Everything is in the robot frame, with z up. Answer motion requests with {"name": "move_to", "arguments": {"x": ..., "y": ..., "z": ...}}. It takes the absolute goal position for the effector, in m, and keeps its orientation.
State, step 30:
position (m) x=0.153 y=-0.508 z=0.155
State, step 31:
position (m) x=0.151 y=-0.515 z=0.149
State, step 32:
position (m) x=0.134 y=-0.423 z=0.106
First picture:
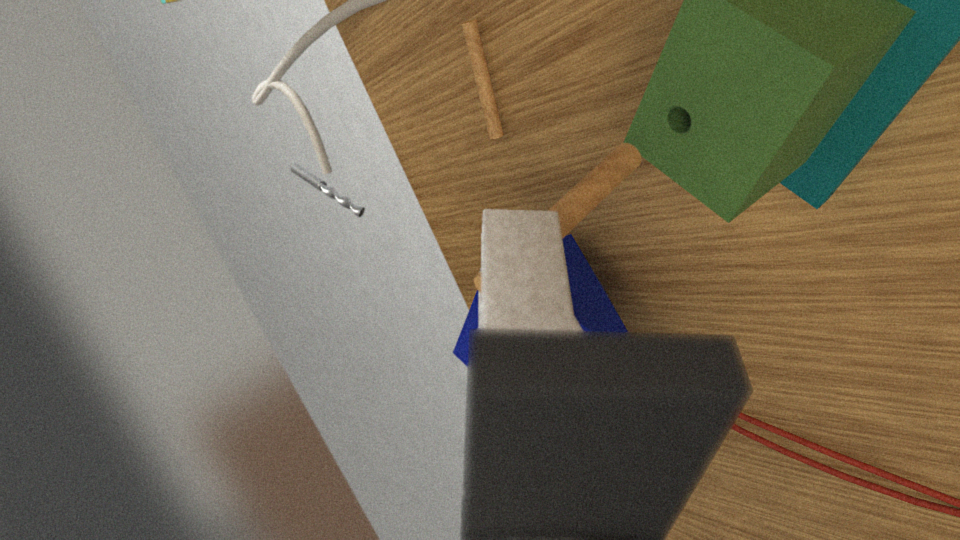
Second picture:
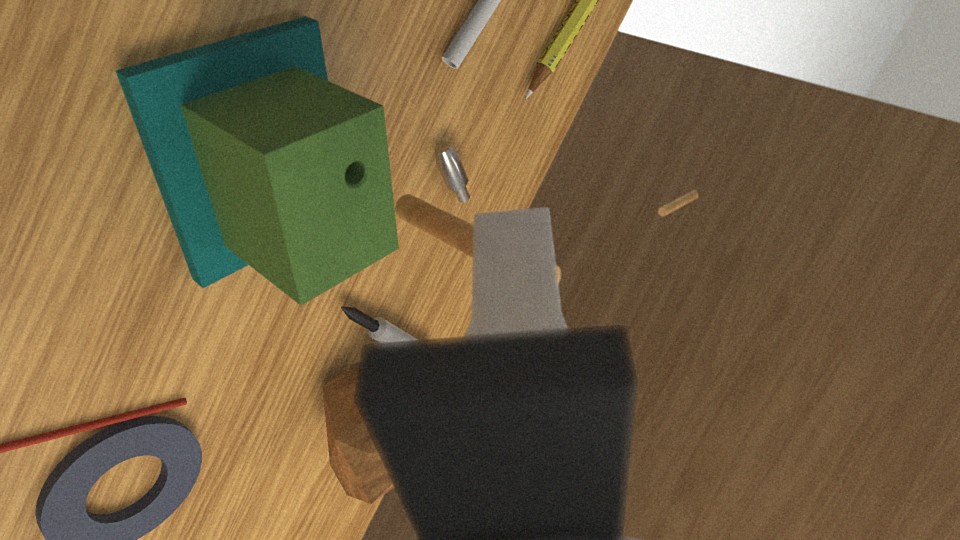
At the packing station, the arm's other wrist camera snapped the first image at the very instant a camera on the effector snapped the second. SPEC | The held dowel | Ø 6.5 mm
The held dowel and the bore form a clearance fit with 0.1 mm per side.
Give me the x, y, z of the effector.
x=0.134 y=-0.423 z=0.106
